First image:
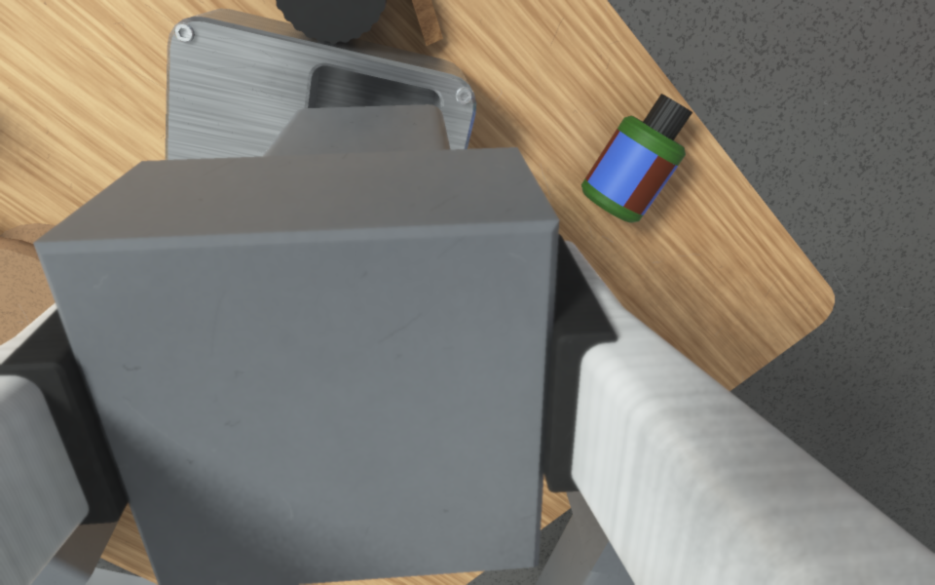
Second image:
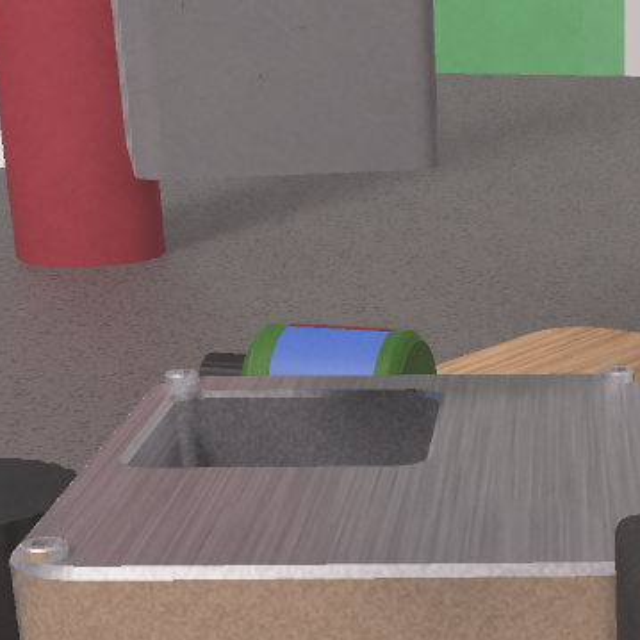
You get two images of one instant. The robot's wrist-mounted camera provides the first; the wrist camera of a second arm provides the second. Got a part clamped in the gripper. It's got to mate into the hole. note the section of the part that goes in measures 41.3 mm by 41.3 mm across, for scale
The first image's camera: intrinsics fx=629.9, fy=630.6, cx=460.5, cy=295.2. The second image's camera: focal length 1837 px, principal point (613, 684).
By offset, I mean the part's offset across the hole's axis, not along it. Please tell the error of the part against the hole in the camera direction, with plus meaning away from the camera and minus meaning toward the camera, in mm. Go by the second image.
+3 mm
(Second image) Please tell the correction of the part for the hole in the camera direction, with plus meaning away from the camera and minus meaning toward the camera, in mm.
-3 mm
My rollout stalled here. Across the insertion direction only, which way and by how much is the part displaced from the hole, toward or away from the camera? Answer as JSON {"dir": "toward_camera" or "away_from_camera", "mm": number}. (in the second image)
{"dir": "away_from_camera", "mm": 3}
